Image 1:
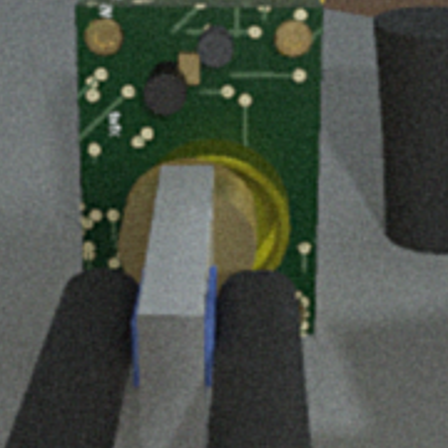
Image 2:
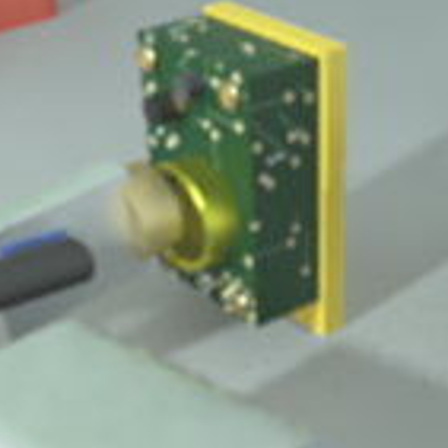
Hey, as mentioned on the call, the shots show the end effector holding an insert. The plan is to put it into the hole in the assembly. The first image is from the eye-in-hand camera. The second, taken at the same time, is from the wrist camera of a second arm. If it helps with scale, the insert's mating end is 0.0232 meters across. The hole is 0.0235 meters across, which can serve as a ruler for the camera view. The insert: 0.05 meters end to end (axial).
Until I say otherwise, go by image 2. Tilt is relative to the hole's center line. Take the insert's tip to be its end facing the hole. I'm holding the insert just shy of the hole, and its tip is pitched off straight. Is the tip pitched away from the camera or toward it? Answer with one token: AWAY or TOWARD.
TOWARD
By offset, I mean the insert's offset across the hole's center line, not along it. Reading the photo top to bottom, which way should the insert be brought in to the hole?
Toward the bottom
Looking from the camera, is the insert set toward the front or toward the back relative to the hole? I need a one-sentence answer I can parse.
It is set toward the back.
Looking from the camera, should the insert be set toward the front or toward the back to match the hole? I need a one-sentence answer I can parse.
It should be set toward the front.
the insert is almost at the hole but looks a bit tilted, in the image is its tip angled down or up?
its tip is angled up.
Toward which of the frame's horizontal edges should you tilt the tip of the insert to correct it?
Toward the bottom edge
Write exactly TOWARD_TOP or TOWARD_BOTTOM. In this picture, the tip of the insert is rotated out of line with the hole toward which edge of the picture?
TOWARD_TOP
